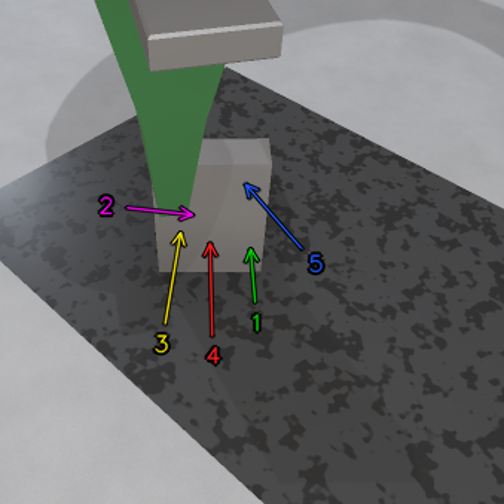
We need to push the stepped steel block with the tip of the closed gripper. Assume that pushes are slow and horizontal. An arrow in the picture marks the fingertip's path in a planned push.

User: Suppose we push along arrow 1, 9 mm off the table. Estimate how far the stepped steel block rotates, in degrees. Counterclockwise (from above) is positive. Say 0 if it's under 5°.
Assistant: 22
